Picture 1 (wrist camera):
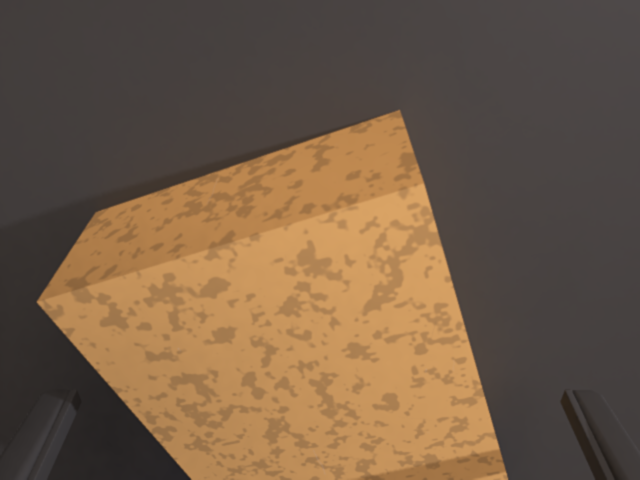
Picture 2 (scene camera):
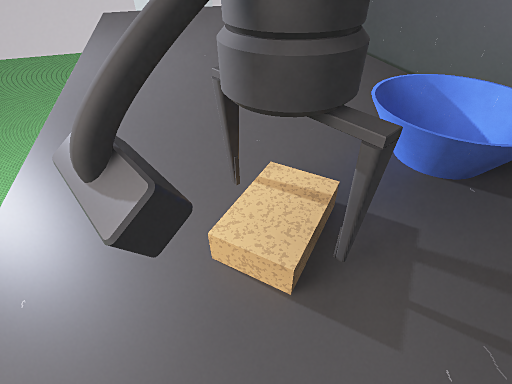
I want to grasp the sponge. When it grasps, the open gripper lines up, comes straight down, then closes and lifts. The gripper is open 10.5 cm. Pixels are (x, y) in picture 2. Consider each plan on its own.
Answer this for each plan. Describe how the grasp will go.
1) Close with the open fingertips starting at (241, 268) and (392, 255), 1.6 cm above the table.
It slips out as the fingers close.
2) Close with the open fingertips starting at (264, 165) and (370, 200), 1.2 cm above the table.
The fingers miss it, and close on air.
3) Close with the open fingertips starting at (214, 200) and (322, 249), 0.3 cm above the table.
It's held firmly, and lifts cleanly.
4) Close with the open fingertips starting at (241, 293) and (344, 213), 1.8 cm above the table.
It slips out as the fingers close.
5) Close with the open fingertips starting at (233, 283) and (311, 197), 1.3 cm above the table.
A finger hits the sponge on the way in.
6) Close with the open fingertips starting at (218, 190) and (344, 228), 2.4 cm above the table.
It's held firmly, and lifts cleanly.
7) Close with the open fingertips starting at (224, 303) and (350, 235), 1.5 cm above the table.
A finger catches its edge, and pushes it aside.
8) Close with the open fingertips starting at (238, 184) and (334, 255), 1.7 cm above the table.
It's held firmly, and lifts cleanly.
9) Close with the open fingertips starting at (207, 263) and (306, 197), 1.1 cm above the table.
A finger hits the sponge on the way in.
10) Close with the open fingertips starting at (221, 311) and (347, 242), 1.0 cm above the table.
A finger catches its edge, and pushes it aside.
